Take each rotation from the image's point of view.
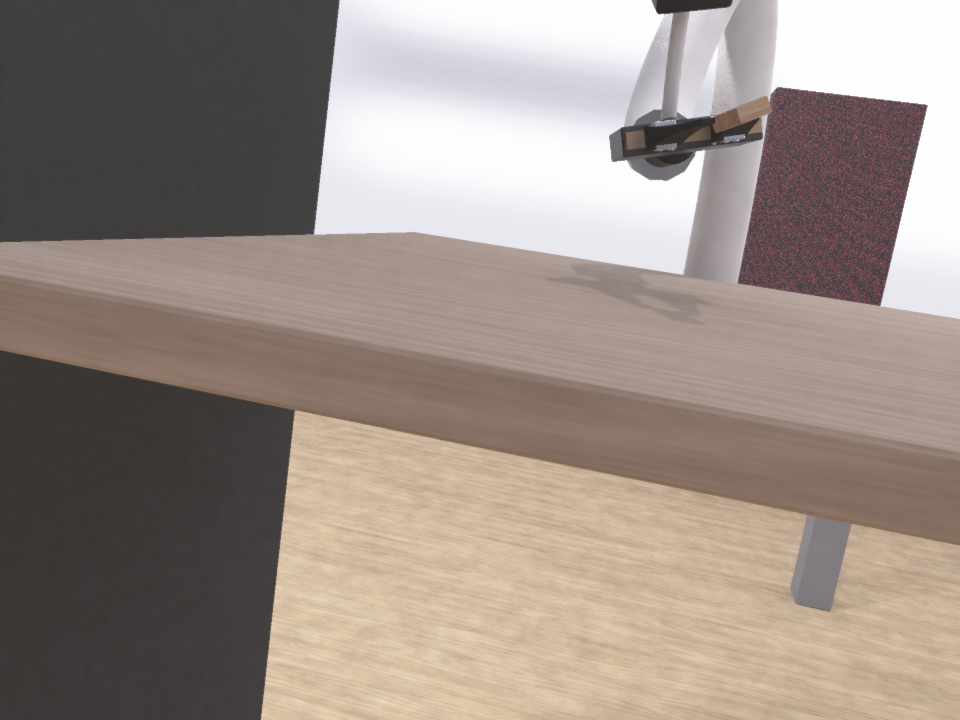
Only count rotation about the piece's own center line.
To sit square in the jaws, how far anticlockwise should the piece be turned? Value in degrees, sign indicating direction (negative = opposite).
-13.8
